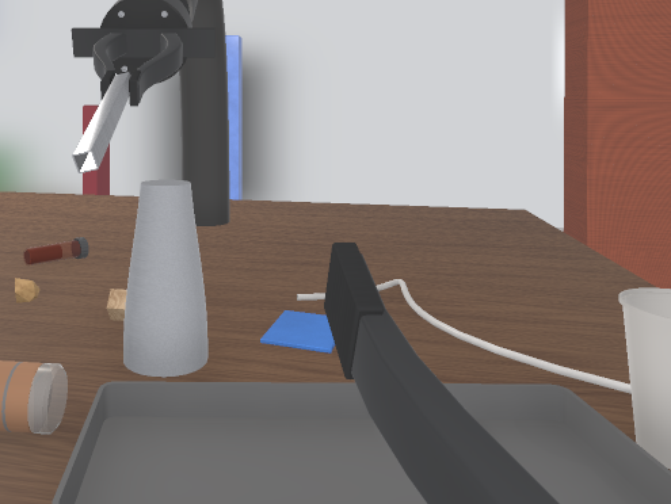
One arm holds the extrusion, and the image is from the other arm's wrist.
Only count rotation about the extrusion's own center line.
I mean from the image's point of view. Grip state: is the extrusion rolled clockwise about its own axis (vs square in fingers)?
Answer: no
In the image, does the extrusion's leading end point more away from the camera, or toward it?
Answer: toward
